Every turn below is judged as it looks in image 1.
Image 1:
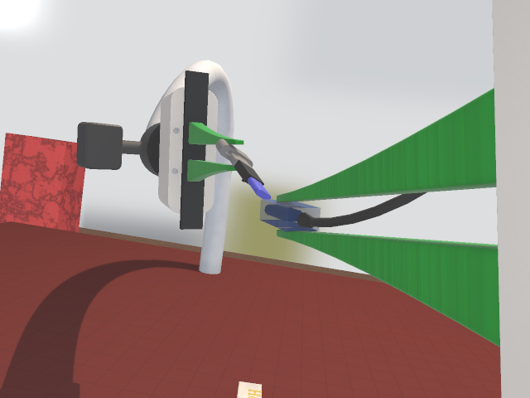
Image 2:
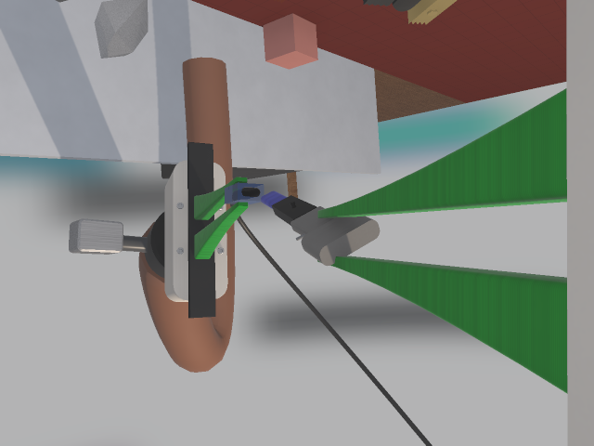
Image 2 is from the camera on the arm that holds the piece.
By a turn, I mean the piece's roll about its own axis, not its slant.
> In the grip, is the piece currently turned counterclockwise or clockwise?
Clockwise

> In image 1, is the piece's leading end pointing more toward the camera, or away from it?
Toward
